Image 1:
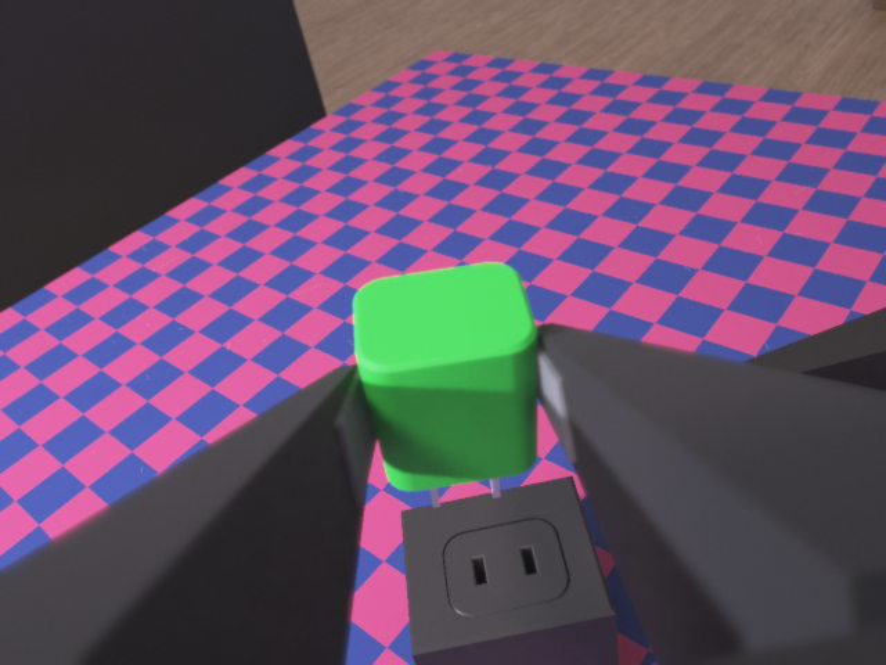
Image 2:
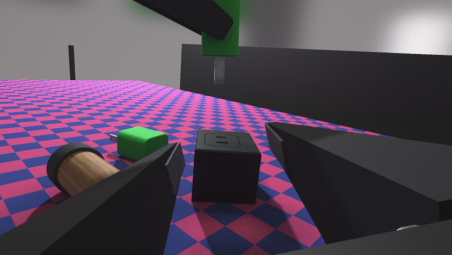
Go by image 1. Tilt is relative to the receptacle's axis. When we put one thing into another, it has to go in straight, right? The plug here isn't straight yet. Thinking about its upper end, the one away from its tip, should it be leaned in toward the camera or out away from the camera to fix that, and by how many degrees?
Out away from the camera, 4 degrees.
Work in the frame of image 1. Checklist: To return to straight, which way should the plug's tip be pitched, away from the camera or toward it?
The tip should be pitched 4° toward the camera.
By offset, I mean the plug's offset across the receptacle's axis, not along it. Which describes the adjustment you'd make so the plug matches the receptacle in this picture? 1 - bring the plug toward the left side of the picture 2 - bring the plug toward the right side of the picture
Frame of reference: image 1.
2
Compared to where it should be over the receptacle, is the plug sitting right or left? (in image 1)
left
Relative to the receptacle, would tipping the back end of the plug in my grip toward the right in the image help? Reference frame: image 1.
No
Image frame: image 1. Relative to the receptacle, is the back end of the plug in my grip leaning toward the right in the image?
Yes
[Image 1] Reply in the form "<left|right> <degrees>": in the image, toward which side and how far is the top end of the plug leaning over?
right 4
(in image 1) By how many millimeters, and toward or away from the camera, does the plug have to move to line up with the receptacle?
5 mm away from the camera.
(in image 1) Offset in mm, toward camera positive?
5 mm
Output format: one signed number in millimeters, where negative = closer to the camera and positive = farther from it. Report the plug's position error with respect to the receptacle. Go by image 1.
-5
